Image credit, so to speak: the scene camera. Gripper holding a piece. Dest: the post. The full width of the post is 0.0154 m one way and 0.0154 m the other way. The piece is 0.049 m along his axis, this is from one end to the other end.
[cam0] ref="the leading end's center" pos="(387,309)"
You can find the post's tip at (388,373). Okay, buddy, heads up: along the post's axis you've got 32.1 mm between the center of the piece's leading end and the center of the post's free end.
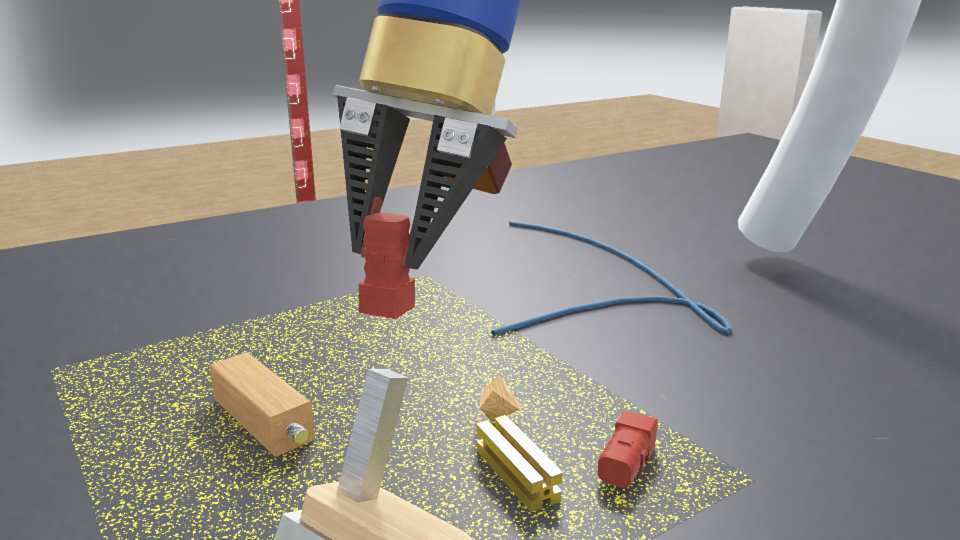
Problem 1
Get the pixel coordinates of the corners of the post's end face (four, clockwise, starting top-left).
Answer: (368,368), (387,369), (408,377), (390,377)
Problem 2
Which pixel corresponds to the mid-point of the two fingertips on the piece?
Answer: (384,260)
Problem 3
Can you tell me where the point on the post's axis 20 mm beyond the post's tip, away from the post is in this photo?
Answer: (398,336)
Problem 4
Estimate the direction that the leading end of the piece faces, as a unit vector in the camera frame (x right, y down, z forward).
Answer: [-0.03, 0.96, 0.28]
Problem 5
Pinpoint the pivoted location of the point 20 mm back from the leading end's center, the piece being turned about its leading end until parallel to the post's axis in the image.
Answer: (396,272)
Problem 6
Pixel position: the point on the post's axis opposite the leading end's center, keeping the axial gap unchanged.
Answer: (403,314)
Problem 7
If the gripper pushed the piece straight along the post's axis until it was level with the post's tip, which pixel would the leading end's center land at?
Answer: (372,368)
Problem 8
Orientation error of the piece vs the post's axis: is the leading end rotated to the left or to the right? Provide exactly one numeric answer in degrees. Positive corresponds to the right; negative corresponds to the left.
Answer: 14
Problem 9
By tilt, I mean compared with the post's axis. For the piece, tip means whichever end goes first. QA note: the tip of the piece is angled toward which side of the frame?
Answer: Right
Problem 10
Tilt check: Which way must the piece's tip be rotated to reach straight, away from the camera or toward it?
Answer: The tip must be rotated 14° toward the camera.
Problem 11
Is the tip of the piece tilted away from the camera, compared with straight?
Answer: Yes
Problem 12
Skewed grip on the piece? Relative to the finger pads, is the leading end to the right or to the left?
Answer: Right
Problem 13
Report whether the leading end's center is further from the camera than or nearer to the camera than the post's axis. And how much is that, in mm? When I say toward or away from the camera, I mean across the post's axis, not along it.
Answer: Unclear from this view: probably between 3 mm nearer and 9 mm further. I'd look again from closer, or from another side.
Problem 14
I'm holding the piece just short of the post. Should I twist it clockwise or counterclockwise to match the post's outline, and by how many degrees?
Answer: Clockwise, 14 degrees.
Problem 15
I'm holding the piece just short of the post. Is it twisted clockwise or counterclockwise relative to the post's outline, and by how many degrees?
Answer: Counterclockwise, 14 degrees.
